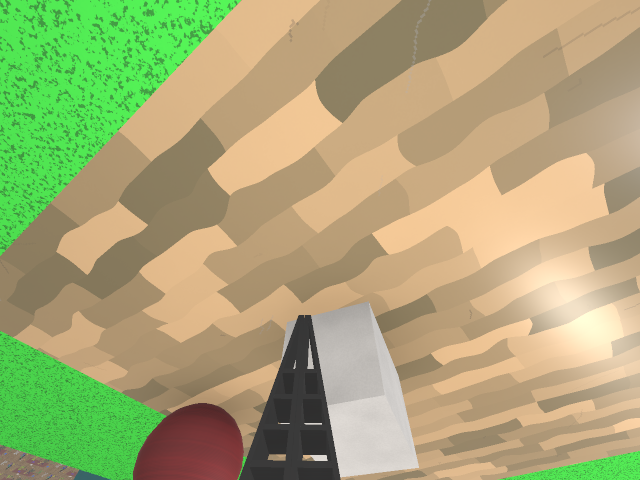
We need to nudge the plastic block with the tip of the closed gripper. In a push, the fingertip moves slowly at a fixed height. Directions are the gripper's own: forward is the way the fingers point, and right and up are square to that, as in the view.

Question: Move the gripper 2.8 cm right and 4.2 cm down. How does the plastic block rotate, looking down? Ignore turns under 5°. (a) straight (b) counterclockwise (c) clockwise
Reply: c
